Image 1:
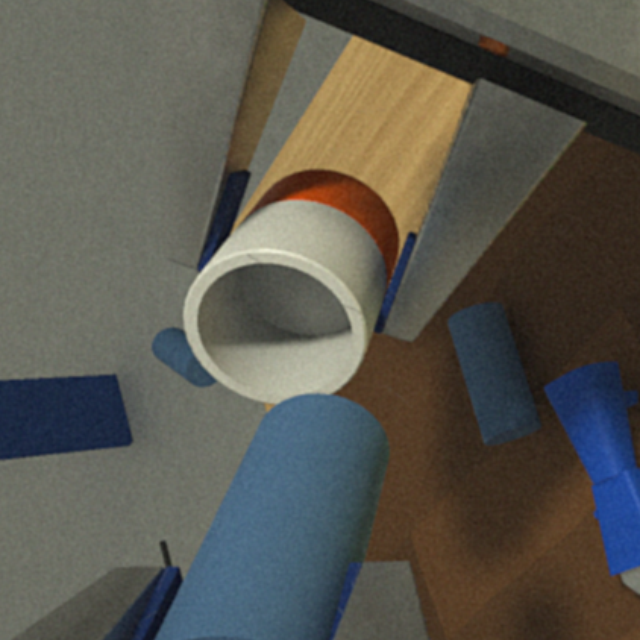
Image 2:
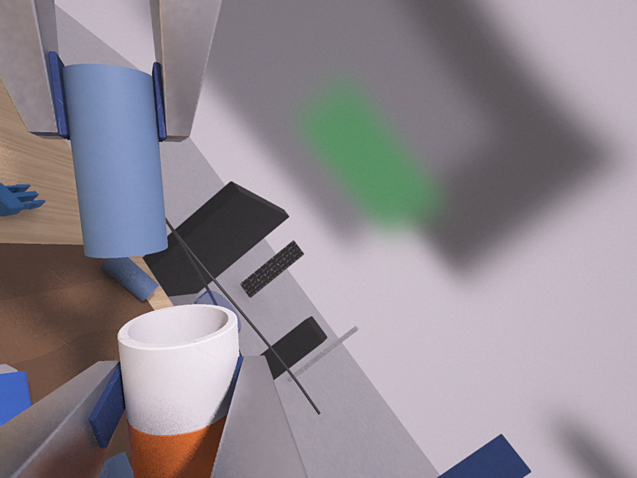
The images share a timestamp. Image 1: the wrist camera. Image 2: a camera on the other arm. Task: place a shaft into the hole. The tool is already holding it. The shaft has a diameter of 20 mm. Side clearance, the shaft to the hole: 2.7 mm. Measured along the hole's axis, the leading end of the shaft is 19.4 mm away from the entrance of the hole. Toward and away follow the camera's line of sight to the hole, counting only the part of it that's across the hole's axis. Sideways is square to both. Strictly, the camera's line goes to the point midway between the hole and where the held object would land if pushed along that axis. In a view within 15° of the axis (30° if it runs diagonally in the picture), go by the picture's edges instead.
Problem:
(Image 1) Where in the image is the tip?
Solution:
[323, 448]
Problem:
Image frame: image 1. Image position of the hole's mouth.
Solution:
[275, 332]
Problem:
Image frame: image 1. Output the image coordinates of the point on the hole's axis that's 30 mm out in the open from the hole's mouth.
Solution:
[216, 440]
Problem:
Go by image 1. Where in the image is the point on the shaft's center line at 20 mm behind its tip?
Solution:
[290, 541]
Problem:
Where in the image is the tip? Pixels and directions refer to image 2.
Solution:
[128, 249]
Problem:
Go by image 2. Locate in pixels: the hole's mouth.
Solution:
[180, 322]
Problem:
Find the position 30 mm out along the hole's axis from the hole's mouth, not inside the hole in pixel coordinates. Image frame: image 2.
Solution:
[170, 211]
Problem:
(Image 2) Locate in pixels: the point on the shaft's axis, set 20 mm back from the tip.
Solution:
[120, 174]
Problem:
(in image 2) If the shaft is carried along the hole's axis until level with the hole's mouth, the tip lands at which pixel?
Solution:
[135, 318]
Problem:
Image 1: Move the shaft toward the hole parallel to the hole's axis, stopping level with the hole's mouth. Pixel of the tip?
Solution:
[348, 379]
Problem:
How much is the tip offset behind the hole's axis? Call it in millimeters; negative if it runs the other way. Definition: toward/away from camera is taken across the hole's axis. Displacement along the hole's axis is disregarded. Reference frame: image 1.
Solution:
3.5
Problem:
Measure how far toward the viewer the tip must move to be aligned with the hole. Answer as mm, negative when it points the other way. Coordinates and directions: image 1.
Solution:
3.5
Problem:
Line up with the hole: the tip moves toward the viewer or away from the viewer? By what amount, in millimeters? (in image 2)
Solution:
toward, 9.3 mm
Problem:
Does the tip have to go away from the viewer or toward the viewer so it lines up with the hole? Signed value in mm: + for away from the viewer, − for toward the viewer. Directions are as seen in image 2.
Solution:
-9.3
